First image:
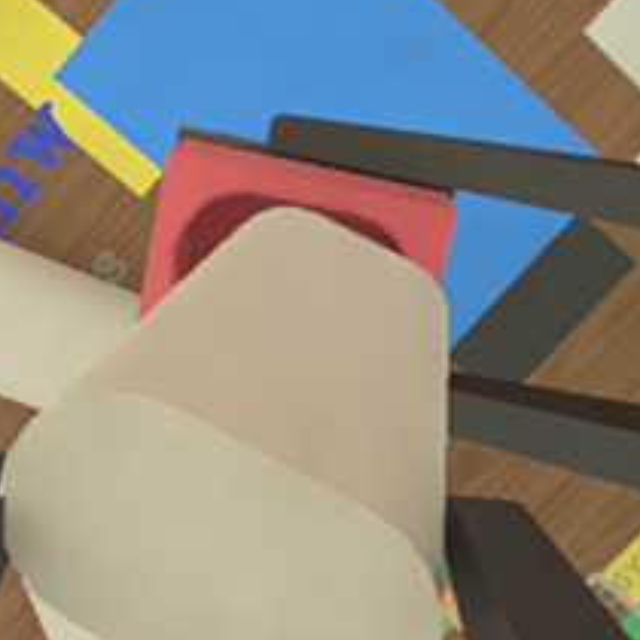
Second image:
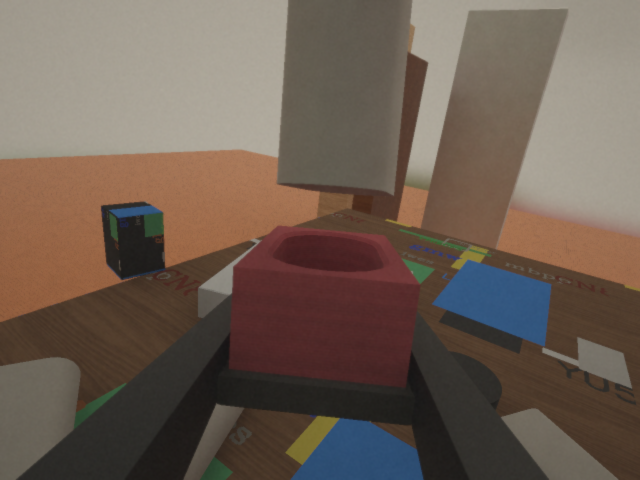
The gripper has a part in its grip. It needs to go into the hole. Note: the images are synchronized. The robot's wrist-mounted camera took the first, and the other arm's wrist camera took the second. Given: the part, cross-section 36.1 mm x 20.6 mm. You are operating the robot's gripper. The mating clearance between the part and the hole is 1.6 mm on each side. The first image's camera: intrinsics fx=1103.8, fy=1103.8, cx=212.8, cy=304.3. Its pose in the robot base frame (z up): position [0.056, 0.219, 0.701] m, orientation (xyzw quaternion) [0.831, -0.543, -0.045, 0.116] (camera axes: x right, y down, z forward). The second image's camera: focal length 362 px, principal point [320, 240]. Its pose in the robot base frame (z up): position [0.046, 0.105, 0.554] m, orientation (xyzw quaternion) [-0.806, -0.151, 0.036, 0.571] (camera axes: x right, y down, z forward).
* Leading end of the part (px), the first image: [334, 297]
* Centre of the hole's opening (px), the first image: [291, 275]
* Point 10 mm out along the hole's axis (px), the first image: [288, 289]
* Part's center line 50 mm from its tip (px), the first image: [286, 402]
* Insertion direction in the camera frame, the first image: [0.11, -0.25, 0.96]
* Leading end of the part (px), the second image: [340, 190]
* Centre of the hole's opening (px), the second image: [329, 246]
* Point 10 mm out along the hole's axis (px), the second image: [333, 204]
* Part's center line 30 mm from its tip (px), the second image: [352, 40]
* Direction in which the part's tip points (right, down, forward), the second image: [-0.08, 0.99, 0.10]
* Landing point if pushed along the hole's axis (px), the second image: [334, 254]
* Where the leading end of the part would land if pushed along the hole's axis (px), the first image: [334, 277]
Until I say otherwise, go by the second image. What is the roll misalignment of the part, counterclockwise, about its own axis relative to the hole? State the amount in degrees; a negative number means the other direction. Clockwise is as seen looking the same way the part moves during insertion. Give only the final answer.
-14
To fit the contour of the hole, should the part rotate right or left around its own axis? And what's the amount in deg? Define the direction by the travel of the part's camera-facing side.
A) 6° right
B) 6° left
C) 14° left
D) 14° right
D
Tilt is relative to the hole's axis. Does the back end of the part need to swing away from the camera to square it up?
No
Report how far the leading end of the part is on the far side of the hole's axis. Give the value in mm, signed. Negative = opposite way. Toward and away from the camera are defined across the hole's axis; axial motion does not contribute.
-7.1
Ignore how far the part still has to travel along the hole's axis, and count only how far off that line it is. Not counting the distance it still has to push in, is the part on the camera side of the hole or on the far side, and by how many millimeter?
On the camera side, 7.1 mm.
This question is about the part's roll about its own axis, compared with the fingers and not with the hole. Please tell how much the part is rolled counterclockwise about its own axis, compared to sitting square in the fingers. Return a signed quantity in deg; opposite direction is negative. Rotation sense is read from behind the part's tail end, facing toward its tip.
-21
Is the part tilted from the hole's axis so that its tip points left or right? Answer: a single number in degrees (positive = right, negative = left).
+1
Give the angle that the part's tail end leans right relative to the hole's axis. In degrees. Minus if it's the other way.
-1
